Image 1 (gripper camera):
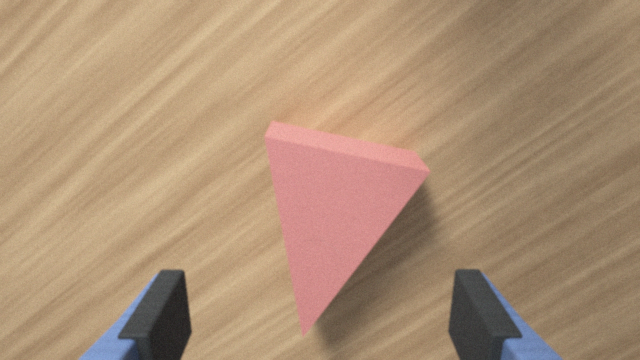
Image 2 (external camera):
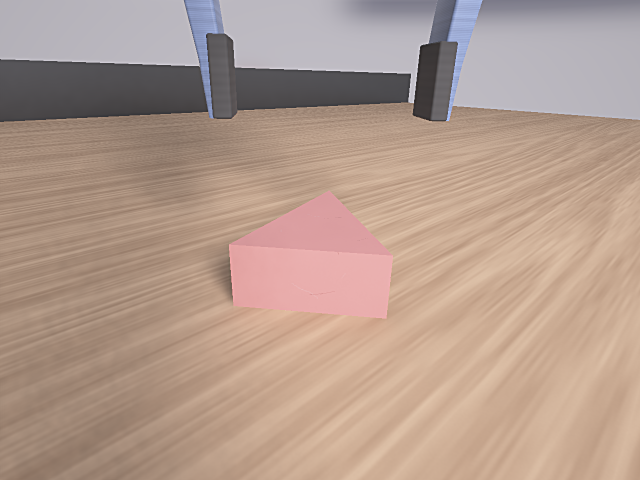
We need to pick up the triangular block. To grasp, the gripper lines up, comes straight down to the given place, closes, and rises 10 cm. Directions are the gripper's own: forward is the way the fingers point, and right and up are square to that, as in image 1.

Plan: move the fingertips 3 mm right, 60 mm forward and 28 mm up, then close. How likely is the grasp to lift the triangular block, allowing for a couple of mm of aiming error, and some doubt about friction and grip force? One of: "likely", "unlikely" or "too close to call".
too close to call

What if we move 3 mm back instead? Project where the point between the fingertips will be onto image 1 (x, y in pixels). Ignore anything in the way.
[320, 307]

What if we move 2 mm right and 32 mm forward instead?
[325, 248]
